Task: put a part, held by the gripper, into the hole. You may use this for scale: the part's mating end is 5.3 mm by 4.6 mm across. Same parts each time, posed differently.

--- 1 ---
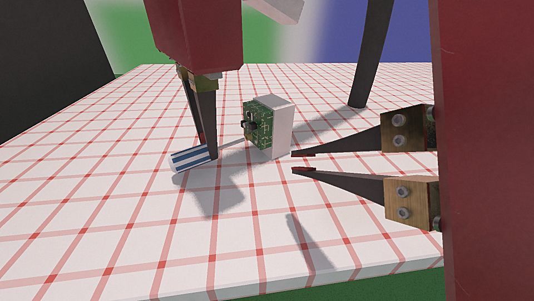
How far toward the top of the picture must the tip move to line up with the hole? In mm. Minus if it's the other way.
1.3

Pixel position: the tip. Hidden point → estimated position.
[244, 139]

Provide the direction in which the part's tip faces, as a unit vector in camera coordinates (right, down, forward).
[0.87, -0.34, 0.36]

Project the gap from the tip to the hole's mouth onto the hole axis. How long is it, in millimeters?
4.6 mm

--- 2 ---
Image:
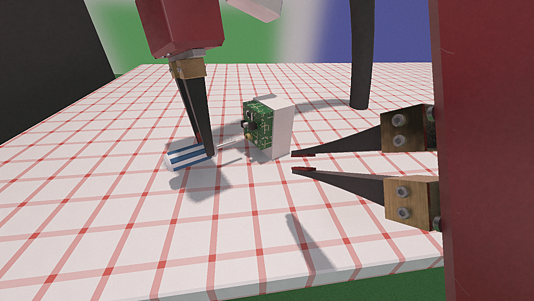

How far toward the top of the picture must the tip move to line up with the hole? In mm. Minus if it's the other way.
-0.1

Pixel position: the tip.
[241, 139]

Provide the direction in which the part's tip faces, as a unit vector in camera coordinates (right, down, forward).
[0.82, -0.32, 0.47]

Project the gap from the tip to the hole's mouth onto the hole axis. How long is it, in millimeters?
8.0 mm

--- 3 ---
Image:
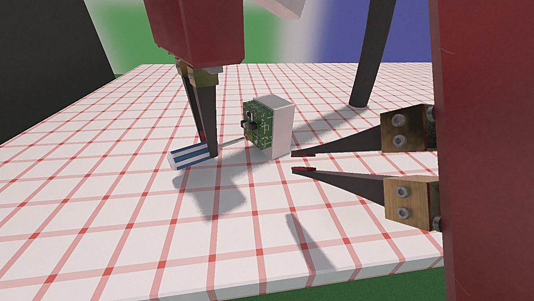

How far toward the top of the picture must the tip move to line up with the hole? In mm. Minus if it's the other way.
0.0

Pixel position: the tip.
[243, 138]

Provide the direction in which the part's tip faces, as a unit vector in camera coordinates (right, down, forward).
[0.82, -0.32, 0.47]

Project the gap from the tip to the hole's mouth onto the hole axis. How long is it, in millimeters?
4.2 mm

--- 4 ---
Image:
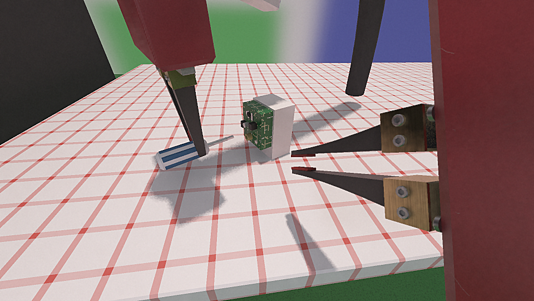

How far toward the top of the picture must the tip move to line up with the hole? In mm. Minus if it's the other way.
-7.1

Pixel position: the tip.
[233, 136]

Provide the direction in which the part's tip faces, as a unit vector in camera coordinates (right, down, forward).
[0.81, -0.34, 0.47]

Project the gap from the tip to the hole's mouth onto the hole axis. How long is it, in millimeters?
15.2 mm

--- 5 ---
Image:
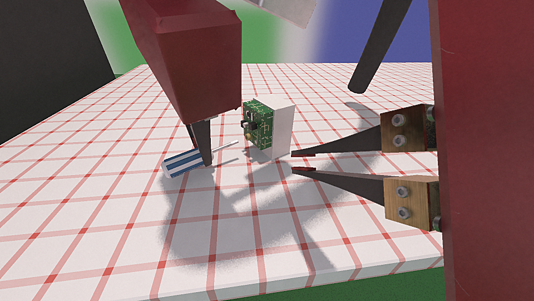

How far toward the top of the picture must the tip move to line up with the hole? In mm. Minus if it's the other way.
1.3

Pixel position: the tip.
[237, 141]

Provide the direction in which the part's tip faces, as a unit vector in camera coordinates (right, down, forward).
[0.84, -0.38, 0.40]

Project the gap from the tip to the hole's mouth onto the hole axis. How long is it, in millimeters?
13.0 mm

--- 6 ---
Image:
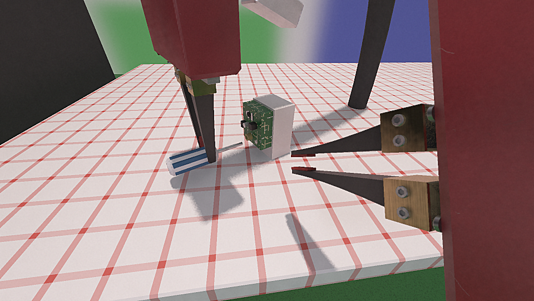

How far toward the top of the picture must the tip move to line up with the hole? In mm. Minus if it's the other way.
6.0

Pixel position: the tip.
[242, 143]

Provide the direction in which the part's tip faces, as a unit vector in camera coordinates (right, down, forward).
[0.83, -0.31, 0.47]

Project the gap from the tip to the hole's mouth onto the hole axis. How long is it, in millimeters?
7.3 mm
